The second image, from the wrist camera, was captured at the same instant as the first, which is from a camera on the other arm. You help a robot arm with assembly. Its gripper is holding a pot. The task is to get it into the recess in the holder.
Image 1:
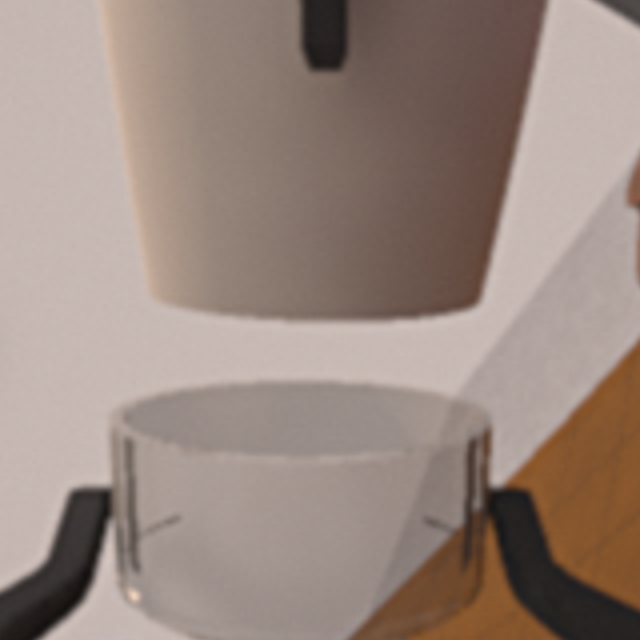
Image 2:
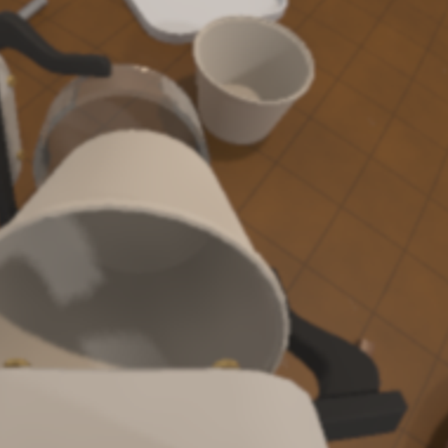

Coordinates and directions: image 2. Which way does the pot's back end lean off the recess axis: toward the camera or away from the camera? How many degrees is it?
away, 1°
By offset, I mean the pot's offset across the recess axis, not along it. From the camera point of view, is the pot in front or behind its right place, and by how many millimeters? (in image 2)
Behind, 2 mm
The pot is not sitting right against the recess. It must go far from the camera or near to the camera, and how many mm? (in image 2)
Near to the camera, by 2 mm.
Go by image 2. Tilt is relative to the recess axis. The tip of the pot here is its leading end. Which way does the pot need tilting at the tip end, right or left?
Left
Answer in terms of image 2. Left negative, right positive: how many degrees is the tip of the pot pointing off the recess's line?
5°
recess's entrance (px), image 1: (300, 412)
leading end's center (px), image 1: (315, 290)
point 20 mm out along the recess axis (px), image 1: (300, 282)
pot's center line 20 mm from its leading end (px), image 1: (318, 162)
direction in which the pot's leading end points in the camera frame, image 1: [-0.03, 0.98, 0.19]
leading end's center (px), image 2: (135, 207)
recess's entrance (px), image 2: (121, 172)
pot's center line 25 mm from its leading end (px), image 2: (129, 259)
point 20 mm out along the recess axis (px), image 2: (120, 204)
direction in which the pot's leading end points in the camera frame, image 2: [0.05, -0.48, 0.87]
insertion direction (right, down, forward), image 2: [-0.03, -0.47, 0.88]
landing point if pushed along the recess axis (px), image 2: (134, 178)
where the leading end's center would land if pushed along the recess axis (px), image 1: (314, 406)
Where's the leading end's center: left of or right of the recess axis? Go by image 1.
right
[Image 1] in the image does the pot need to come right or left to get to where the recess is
left
